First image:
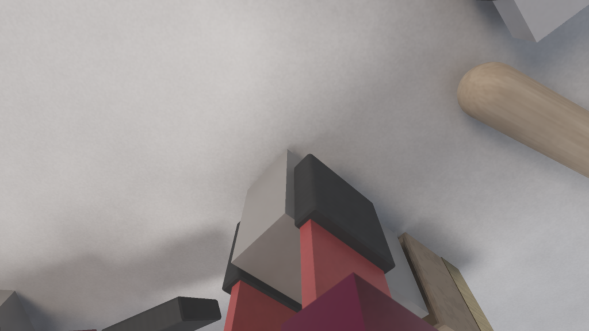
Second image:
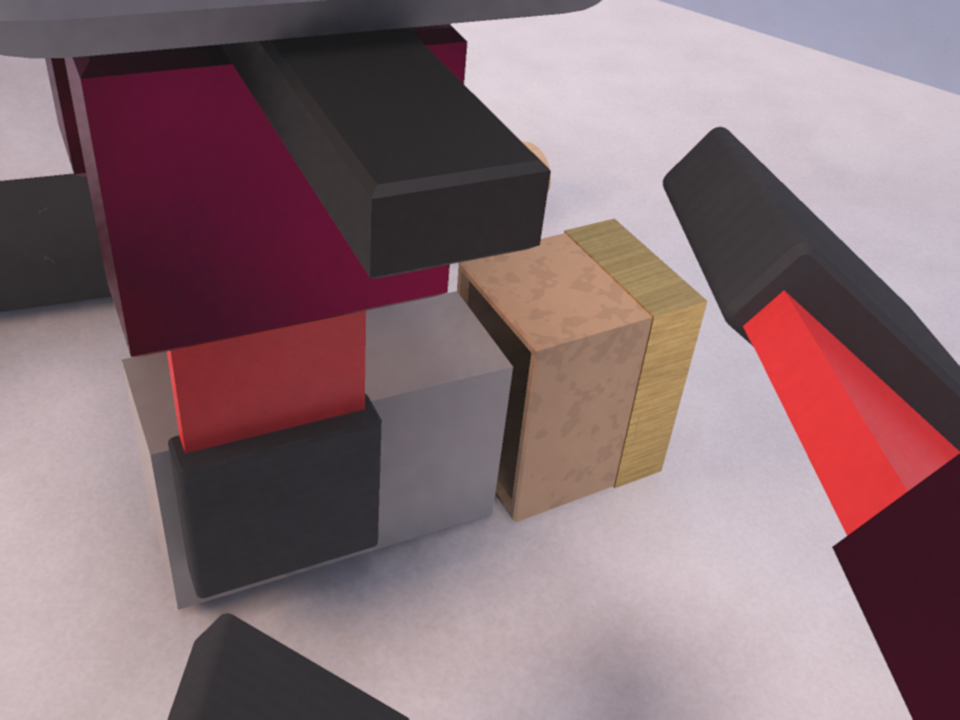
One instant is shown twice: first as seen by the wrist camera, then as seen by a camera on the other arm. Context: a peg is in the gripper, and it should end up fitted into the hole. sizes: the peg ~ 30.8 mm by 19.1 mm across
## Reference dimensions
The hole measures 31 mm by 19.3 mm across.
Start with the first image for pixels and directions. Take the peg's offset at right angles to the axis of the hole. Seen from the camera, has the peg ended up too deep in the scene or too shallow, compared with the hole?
Too deep

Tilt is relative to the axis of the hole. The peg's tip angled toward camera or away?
away

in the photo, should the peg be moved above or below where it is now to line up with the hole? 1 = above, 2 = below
2

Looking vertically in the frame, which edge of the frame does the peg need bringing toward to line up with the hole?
The bottom edge

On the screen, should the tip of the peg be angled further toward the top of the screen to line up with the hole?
Yes

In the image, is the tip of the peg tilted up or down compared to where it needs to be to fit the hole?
down
